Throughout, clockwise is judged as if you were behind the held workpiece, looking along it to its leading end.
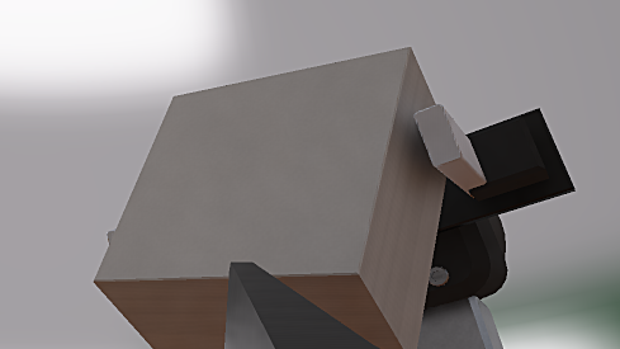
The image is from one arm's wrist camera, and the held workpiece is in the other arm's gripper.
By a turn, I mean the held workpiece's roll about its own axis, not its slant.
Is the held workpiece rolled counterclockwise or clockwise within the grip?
counterclockwise
